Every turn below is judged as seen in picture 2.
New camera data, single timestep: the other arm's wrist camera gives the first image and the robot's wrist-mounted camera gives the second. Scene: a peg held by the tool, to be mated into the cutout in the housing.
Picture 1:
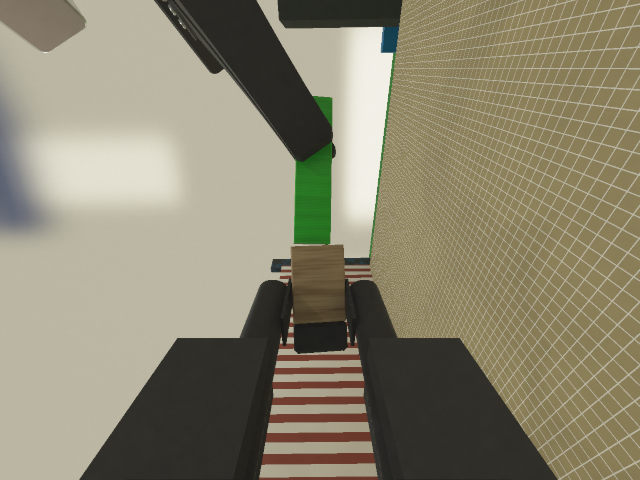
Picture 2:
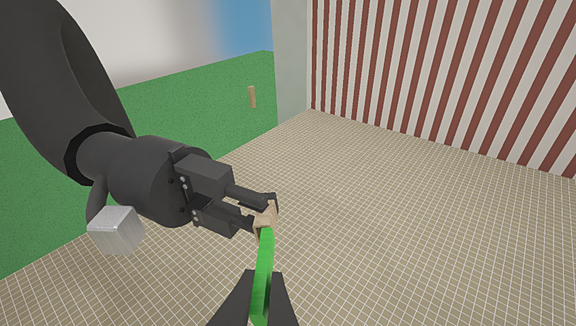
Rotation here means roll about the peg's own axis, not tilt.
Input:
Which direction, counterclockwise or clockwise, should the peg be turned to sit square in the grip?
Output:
Clockwise

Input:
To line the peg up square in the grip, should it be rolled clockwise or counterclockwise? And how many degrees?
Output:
13.9 degrees clockwise
